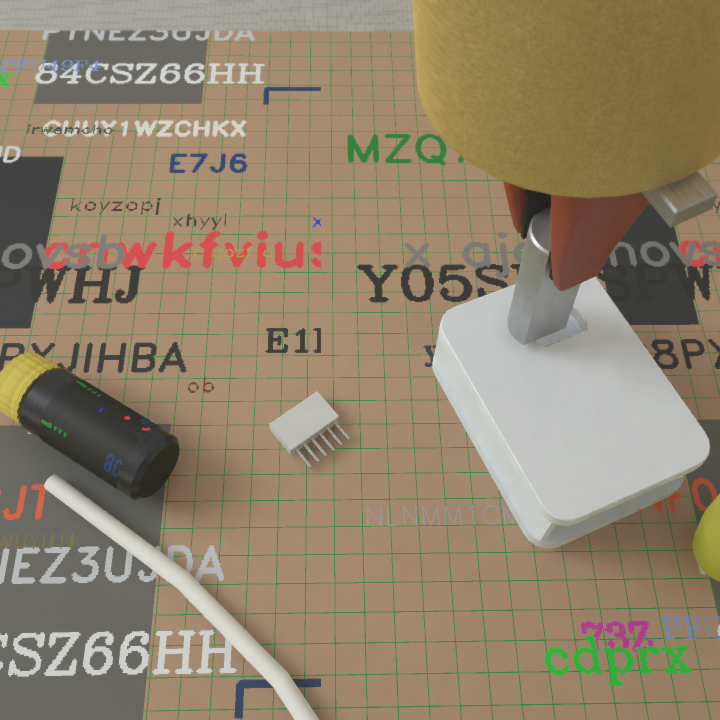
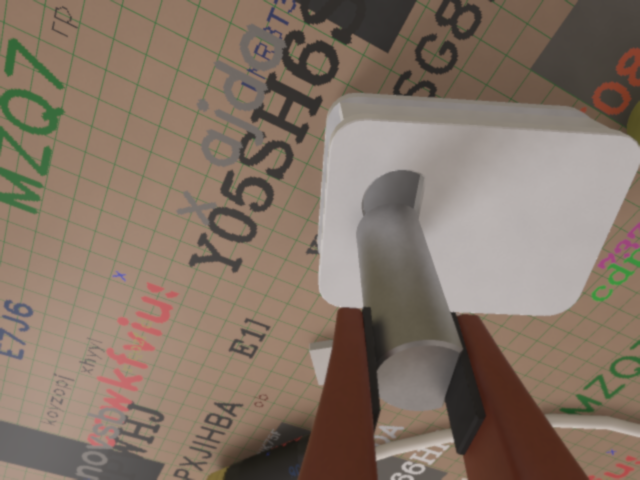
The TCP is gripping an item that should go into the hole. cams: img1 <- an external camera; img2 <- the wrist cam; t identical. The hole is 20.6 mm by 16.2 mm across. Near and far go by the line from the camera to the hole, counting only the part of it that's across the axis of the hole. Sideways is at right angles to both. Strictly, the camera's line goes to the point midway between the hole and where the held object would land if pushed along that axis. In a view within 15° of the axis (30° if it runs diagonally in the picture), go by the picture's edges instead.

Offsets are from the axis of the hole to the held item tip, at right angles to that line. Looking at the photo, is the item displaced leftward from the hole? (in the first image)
Yes

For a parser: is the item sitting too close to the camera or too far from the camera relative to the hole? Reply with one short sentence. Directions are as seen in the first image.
It is too close to the camera.

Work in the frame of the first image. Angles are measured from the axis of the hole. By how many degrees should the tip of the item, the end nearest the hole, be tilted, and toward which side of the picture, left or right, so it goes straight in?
2.7° to the left

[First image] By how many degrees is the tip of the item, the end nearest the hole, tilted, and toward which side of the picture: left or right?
2.7° to the right

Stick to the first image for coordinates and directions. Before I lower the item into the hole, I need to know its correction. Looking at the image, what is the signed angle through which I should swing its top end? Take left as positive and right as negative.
-2.7°
